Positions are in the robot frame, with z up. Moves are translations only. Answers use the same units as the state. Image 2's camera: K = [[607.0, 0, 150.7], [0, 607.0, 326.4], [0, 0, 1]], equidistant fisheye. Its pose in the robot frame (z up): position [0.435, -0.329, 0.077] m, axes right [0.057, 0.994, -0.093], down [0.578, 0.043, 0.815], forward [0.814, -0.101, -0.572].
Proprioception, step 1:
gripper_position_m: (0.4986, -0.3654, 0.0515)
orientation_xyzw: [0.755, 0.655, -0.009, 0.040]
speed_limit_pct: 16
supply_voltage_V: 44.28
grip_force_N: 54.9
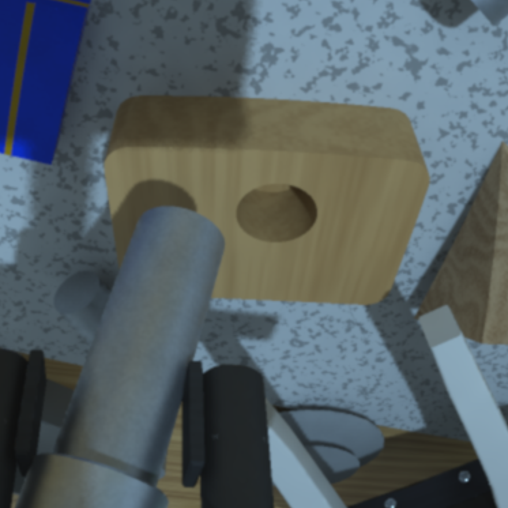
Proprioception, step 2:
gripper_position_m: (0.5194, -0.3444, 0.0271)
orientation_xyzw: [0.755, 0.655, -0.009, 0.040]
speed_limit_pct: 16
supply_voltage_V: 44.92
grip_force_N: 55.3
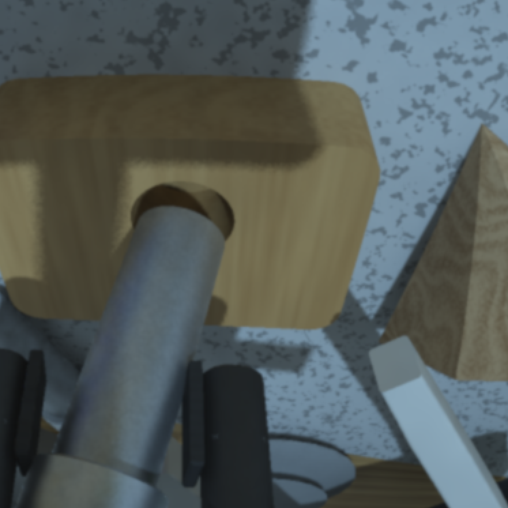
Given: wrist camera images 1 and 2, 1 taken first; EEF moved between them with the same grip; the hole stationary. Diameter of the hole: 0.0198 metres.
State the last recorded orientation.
[0.755, 0.655, -0.009, 0.040]

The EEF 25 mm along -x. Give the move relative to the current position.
(-0.0250, 0.0000, 0.0000)

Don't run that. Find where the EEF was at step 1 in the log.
(0.4986, -0.3654, 0.0515)

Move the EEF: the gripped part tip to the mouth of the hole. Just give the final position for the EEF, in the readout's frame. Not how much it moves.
(0.5184, -0.3443, 0.0238)
